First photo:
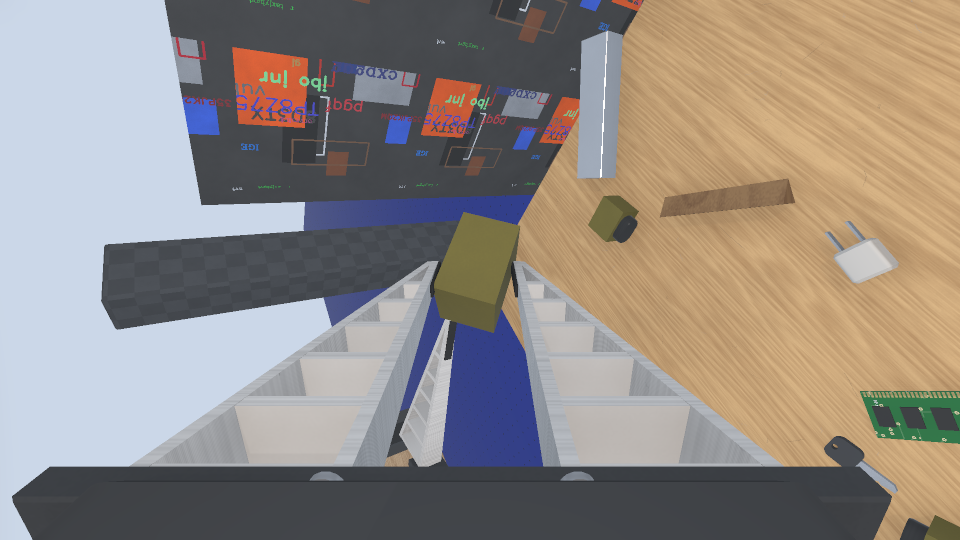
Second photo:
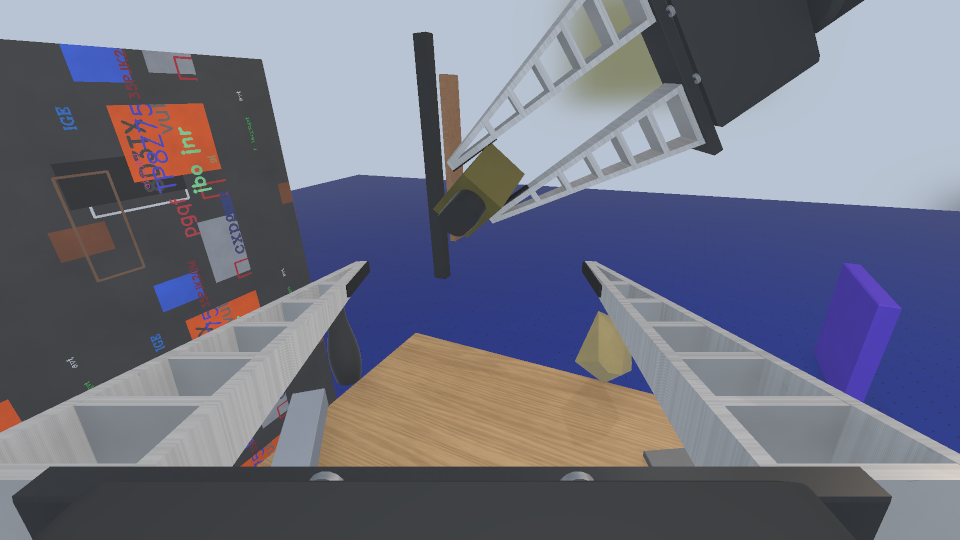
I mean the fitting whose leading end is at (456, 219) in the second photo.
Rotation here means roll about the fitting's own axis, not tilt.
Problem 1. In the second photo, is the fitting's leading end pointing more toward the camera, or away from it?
toward
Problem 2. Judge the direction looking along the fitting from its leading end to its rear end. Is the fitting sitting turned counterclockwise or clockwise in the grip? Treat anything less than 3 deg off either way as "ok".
counterclockwise
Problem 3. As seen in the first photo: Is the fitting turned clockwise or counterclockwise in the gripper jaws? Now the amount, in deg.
clockwise, 17 deg
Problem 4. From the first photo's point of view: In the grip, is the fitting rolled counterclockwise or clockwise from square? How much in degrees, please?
clockwise, 17 deg
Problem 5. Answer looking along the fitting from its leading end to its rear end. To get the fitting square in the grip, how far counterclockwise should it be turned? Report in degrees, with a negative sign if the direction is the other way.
-17
